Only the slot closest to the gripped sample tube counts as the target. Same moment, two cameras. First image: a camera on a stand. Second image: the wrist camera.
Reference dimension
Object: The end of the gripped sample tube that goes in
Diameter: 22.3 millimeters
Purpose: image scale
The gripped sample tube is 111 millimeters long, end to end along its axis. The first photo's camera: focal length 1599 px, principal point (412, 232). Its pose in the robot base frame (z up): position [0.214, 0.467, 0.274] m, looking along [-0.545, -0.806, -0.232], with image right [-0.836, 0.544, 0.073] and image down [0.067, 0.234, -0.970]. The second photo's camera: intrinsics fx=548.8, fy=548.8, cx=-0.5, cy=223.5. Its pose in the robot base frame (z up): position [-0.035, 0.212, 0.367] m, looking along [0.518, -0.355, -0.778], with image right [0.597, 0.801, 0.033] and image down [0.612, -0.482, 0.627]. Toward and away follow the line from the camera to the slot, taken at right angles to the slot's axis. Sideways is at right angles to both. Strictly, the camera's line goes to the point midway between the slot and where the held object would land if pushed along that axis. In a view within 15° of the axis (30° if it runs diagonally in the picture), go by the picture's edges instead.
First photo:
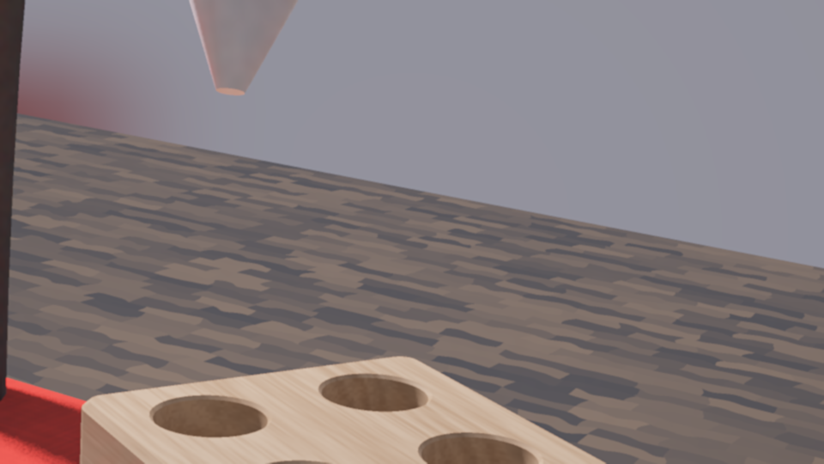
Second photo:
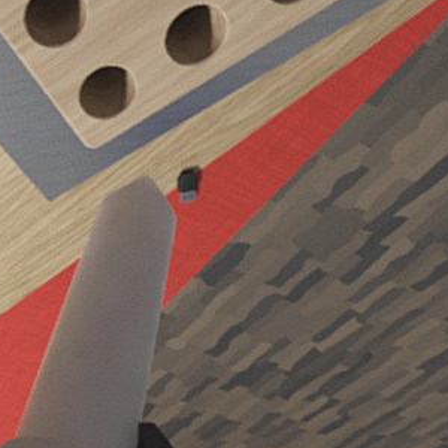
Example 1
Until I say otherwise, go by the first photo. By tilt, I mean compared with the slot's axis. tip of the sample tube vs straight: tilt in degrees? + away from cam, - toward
-21°
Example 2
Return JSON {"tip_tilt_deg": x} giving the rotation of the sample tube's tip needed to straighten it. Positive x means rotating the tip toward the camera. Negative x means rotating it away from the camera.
{"tip_tilt_deg": -21}
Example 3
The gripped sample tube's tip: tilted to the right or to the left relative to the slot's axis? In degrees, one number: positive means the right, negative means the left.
-4
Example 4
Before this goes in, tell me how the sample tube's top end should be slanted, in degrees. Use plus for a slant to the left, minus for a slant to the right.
+4°
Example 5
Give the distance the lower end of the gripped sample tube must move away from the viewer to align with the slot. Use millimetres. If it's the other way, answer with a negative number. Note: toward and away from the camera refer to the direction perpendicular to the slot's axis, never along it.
-0.3
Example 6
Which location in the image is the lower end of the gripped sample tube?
(230, 91)
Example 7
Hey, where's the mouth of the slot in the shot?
(210, 415)
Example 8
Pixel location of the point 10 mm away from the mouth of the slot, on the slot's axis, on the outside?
(212, 368)
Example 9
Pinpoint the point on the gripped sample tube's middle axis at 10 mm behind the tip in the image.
(236, 41)
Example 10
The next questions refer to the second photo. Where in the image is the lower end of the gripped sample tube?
(145, 182)
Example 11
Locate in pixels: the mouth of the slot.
(108, 93)
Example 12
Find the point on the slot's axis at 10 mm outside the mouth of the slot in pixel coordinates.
(112, 104)
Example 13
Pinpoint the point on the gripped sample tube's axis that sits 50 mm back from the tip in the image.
(116, 290)
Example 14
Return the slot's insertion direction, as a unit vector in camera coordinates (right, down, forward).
[-0.03, -0.63, 0.78]
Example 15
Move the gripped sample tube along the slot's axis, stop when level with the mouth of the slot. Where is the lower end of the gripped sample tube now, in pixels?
(107, 91)
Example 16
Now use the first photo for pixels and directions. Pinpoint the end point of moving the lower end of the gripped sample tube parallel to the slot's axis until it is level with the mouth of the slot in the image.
(215, 415)
